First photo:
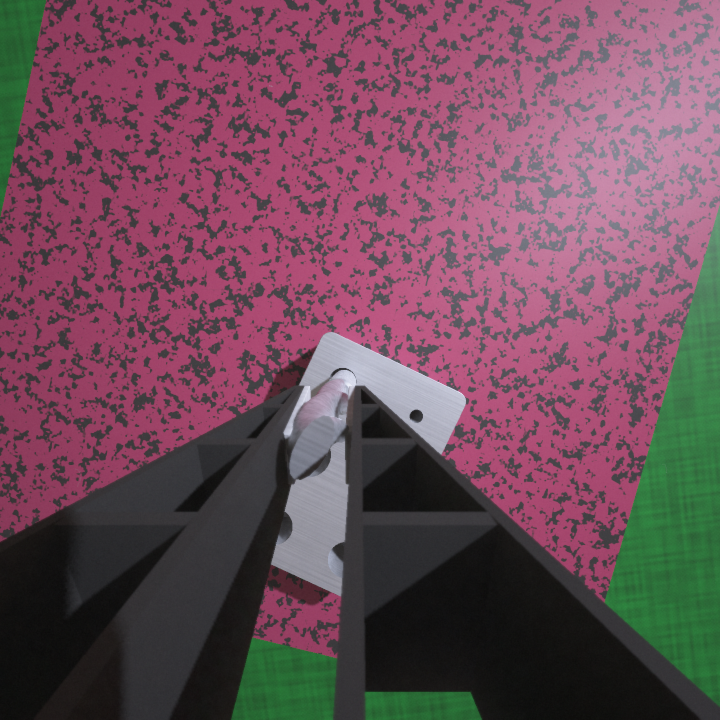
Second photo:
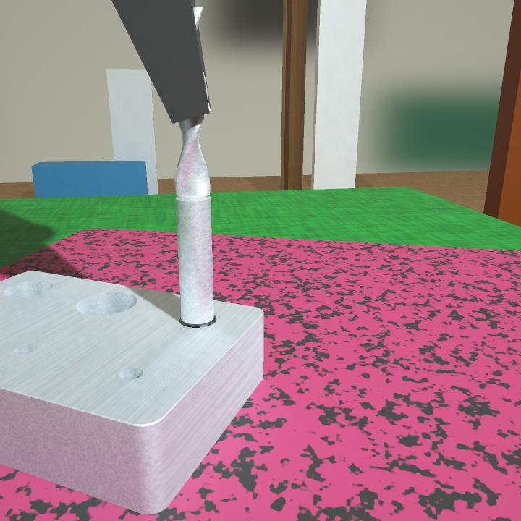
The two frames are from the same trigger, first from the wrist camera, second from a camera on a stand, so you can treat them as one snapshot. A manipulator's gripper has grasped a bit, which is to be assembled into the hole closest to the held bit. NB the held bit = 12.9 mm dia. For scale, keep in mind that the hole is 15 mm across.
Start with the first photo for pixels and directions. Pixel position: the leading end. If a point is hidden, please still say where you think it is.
x=344, y=381
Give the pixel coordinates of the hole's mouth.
x=342, y=381
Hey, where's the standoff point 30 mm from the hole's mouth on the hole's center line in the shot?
x=338, y=388
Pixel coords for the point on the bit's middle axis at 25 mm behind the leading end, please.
x=341, y=387
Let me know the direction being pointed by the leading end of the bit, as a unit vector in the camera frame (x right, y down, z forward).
[0.00, -0.03, 1.00]
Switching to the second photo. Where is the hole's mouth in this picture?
x=198, y=319
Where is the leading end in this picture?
x=197, y=320
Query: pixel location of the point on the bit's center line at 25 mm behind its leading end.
x=195, y=260
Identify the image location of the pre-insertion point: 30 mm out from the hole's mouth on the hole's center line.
x=195, y=248
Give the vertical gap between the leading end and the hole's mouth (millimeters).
0.1
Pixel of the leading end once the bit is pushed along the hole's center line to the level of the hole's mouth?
x=197, y=320
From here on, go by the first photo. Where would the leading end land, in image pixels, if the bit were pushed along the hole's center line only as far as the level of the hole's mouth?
x=344, y=381
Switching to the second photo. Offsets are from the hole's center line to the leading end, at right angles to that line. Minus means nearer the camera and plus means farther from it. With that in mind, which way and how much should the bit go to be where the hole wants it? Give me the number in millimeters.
+0.9 mm
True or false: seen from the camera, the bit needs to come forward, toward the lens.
False
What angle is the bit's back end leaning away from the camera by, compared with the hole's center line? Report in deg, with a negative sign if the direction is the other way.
0
